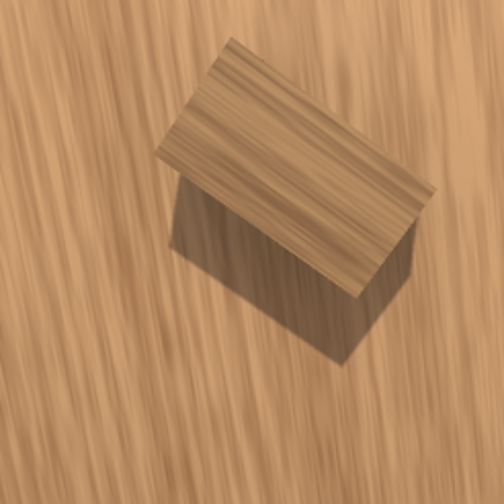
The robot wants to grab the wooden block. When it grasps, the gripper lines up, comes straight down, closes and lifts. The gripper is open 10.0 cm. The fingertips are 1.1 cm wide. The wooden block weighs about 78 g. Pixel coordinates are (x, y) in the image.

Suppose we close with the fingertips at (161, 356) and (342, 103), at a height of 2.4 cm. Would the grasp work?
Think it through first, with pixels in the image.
Way in: clear.
The fingers overlap it by 2.1 cm from their tips.
Width at the pads: 3.9 cm
Once gripped, the pads press on it head-on.
Weight: about 78 g
Center of mass: (299, 168), 0.2 cm horizontally from the middle of where it's gripped
The pads can hold that.
Answer: Yes
